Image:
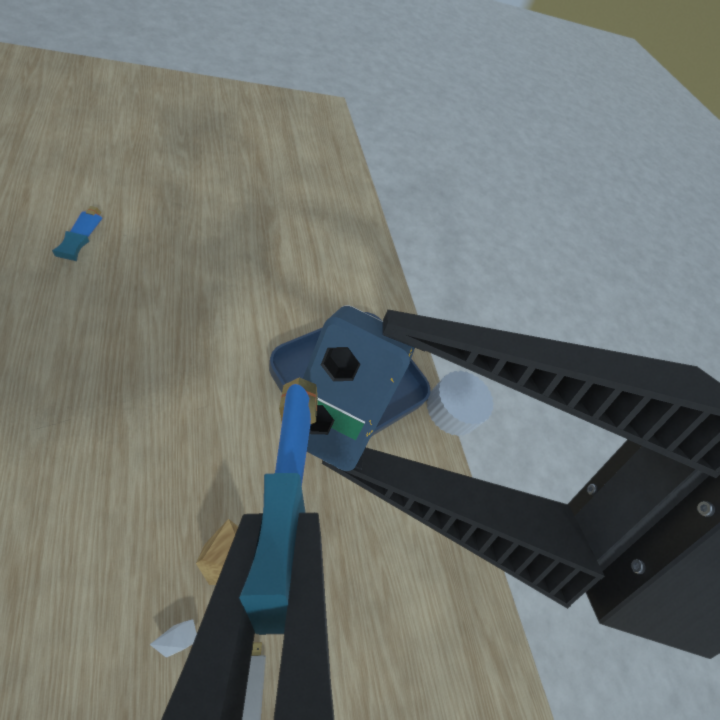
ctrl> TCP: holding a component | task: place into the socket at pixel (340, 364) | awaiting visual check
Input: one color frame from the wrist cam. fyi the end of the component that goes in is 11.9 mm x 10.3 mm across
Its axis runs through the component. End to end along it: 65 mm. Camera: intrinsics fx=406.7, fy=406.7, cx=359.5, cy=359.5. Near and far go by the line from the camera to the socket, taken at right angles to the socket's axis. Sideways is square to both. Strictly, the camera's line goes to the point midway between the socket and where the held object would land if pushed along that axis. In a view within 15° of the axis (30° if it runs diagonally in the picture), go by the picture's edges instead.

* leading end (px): (301, 390)
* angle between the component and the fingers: 0 degrees
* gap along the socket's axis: 9 mm
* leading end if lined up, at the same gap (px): (331, 375)
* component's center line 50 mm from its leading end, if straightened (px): (209, 497)
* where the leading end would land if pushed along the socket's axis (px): (311, 379)

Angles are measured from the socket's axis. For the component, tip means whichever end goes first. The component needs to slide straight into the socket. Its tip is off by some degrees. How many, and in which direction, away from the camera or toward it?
3 degrees, toward the camera.

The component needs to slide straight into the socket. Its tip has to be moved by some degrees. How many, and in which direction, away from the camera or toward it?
3 degrees, away from the camera.

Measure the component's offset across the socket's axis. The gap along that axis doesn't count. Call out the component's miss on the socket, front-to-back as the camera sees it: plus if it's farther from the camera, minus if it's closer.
+11 mm

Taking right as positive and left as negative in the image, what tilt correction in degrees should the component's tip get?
21°

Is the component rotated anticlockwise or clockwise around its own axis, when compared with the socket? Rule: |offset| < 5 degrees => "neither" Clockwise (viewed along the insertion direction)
anticlockwise
